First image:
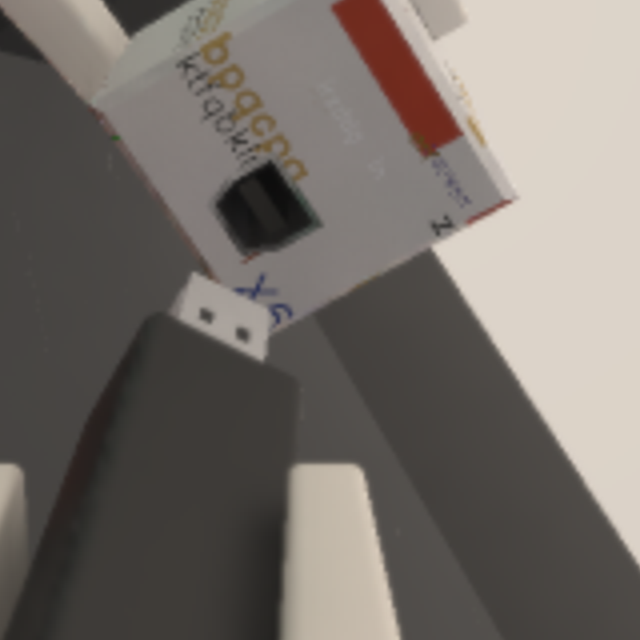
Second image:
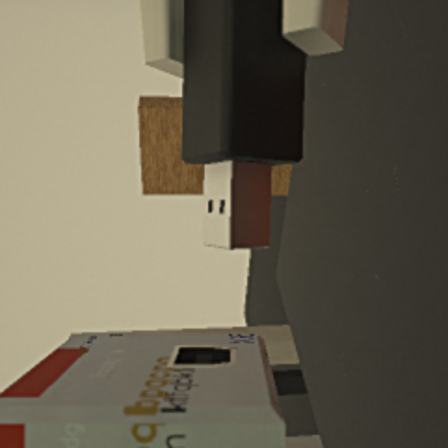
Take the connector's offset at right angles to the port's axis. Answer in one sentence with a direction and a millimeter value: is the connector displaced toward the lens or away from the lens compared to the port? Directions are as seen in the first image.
It is displaced 4 mm away from the lens.
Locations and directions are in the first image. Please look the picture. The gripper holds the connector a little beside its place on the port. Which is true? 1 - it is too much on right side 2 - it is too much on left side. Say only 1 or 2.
2
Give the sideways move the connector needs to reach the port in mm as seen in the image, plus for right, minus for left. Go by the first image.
+3 mm
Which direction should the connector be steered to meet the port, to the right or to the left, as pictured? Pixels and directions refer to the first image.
It should be steered to the right.
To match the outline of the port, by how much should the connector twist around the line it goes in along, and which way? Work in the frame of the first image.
Clockwise, 30°.
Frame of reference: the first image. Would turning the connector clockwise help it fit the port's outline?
Yes.
